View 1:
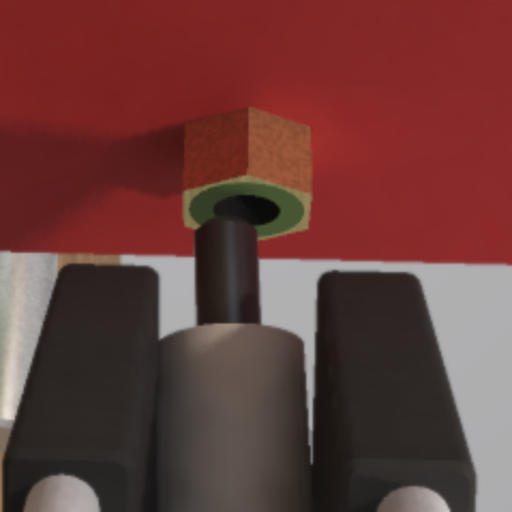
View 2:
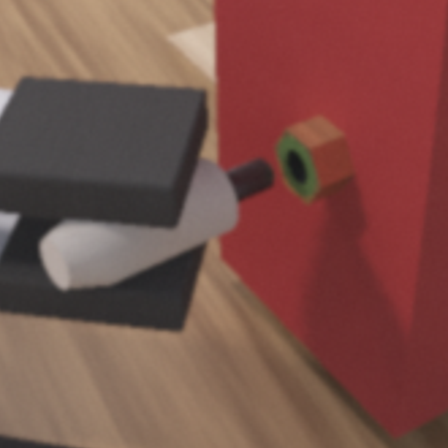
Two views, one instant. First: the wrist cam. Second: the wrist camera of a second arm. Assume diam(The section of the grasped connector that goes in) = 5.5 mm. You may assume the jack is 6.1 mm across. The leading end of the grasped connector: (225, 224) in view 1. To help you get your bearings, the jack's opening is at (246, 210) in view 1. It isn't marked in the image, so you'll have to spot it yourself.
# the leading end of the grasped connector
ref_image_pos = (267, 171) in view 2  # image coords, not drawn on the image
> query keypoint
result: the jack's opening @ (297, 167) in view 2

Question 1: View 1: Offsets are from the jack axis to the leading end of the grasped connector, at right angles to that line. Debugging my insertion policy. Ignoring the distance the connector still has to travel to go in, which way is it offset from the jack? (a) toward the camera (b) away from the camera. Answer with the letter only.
a
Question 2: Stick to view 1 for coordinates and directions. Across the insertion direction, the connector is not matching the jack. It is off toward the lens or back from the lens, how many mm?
Toward the lens, 3.6 mm.
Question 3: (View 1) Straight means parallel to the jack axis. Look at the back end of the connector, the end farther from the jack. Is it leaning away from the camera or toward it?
Away
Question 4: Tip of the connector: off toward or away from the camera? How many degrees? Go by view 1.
Toward, 5°
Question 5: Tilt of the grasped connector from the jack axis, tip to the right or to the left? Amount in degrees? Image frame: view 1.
Left, 3°
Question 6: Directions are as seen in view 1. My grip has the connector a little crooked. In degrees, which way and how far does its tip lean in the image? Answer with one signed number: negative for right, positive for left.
3°
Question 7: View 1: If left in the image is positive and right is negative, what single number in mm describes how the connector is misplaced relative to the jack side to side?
+1.8 mm
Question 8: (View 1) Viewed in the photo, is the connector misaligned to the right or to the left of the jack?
Left
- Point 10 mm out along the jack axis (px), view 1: (245, 314)
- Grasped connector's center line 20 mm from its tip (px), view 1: (233, 457)
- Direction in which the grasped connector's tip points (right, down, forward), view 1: [-0.01, -0.86, 0.51]
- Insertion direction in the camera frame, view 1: [0.04, -0.82, 0.58]
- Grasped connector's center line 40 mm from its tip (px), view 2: (56, 262)
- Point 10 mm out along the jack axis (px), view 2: (245, 187)
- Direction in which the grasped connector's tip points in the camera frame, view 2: [0.80, -0.37, 0.48]
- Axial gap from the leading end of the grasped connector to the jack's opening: 3.3 mm
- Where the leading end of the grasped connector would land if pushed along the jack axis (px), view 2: (284, 165)
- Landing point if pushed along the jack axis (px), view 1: (226, 190)
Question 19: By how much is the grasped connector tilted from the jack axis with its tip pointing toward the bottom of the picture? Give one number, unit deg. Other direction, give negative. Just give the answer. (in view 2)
-1
